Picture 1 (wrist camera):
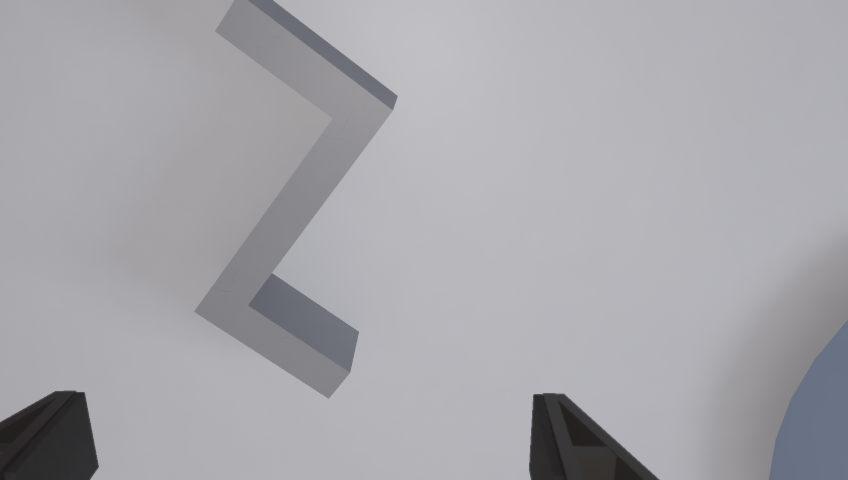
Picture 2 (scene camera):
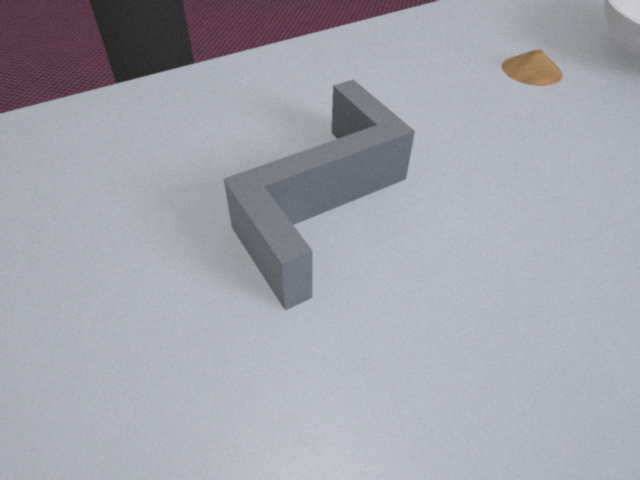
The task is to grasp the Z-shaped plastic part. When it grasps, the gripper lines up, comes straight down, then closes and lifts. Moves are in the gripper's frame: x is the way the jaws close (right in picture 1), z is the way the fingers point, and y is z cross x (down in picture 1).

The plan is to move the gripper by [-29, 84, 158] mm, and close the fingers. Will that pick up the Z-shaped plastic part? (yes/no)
no

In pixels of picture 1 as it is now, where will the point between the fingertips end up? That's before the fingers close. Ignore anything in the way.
[314, 376]

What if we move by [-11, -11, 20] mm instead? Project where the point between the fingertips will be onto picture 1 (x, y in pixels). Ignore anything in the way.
[264, 312]
